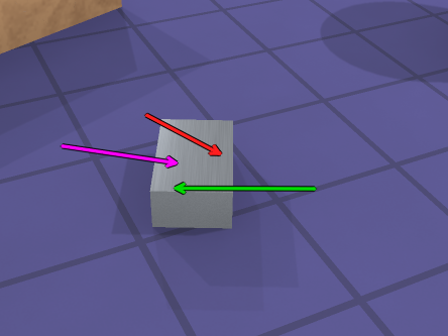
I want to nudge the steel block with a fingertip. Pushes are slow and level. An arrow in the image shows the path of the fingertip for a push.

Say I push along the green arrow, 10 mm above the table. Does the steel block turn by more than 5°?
Yes
